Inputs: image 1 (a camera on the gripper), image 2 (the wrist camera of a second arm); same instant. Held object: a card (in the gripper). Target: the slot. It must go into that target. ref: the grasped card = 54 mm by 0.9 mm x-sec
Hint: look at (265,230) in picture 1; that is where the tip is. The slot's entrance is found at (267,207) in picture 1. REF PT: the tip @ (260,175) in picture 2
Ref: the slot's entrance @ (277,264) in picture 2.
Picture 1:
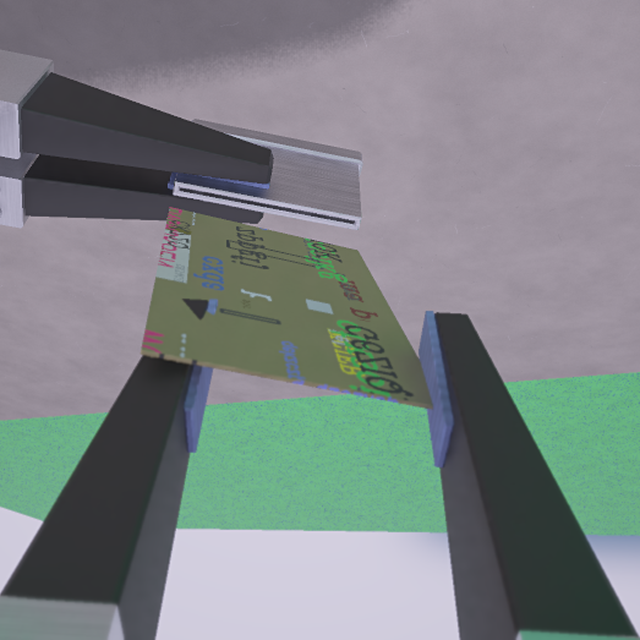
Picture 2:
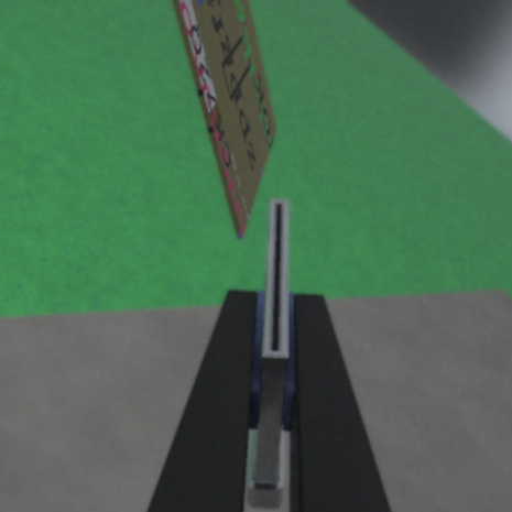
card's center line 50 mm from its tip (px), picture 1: (281,300)
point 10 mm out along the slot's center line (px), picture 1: (265,224)
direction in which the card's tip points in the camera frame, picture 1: [-0.10, -0.40, 0.91]
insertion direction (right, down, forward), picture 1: [0.05, -0.62, 0.79]
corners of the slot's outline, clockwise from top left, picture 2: (276,204), (281,204), (278,345), (272,345)
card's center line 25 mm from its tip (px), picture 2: (228,42)
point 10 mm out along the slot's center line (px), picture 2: (280,223)
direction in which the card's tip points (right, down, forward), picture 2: [0.22, 0.83, 0.51]
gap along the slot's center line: 20.4 mm
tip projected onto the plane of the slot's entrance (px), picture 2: (256,262)
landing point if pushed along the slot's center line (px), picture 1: (270,194)
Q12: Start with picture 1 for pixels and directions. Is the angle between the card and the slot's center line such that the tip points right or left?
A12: left
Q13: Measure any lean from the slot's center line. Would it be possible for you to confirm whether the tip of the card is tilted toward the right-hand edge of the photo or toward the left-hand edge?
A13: It is tilted toward the left-hand edge.
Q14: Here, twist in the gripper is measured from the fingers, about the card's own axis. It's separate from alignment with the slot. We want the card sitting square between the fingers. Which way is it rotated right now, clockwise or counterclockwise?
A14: Right now it's rotated clockwise, by 13°.
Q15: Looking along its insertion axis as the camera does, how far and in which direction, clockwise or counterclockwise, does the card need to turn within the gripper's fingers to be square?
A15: It needs to turn 13° counterclockwise in the fingers.
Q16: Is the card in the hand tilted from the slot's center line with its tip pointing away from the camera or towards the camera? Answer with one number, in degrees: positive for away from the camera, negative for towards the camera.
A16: 15
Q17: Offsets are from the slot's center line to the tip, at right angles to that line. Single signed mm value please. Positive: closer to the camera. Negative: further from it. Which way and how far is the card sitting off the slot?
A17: 4.5
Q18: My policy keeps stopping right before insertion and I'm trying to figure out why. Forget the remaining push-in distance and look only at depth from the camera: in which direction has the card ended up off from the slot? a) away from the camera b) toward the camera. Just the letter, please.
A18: b
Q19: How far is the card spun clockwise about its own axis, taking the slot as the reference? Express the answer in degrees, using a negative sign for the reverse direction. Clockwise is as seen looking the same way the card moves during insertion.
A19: 5
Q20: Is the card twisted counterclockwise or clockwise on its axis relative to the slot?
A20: clockwise
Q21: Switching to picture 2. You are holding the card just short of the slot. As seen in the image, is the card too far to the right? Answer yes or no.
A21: No
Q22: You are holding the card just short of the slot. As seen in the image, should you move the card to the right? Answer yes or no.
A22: Yes
